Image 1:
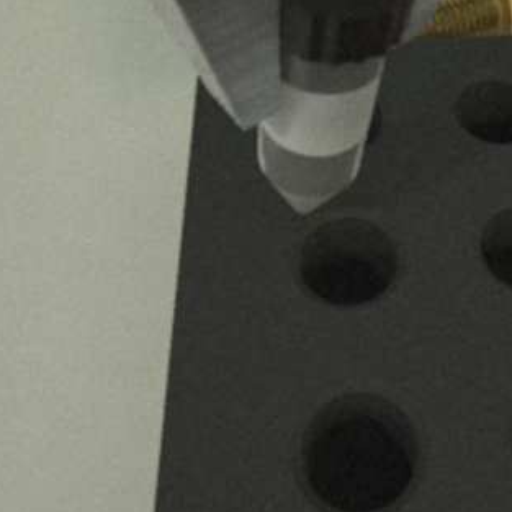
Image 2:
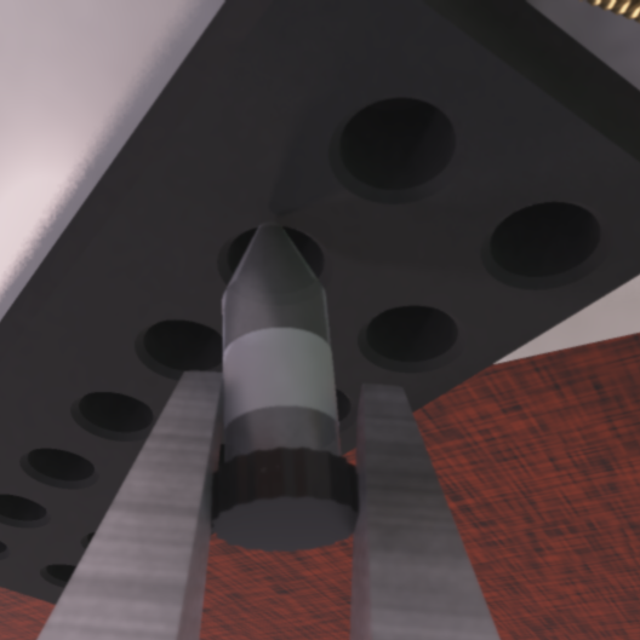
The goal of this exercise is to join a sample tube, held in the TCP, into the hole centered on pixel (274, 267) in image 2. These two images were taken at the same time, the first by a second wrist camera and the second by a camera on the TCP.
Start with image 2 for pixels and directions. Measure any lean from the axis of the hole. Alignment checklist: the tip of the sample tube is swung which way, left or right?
left

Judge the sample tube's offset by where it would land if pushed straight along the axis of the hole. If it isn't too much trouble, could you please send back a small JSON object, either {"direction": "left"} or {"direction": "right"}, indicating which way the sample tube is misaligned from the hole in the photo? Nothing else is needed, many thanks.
{"direction": "left"}

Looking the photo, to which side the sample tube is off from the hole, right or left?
Left

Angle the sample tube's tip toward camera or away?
away

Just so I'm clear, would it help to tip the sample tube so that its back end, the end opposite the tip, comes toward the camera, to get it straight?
Yes

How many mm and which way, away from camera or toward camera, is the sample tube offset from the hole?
10.0 mm toward the camera.

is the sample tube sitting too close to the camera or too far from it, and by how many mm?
too close to the camera, 10.0 mm
